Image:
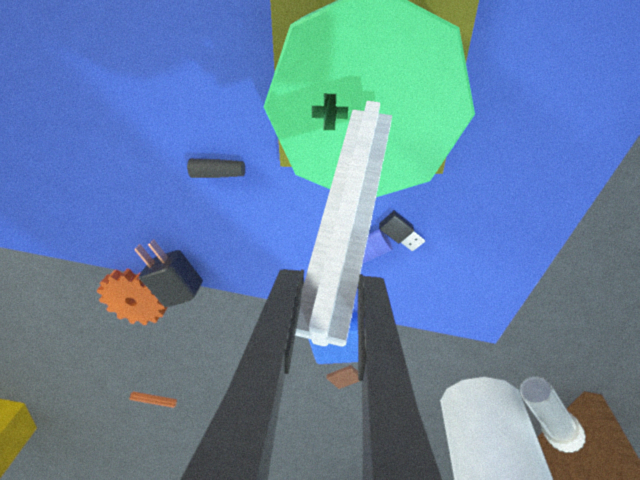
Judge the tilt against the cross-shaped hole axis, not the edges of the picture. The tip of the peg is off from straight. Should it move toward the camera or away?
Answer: away
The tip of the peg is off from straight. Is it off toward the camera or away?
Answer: toward
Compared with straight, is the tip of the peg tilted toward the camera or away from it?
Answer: The tip is tilted 26° toward the camera.
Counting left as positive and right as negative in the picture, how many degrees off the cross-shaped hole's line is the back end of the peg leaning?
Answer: 7°
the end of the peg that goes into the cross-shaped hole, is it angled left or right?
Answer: right
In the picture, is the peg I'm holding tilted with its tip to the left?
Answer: No
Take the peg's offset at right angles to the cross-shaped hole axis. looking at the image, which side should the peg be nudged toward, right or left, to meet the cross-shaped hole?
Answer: left
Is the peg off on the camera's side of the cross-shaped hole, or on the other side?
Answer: the camera's side
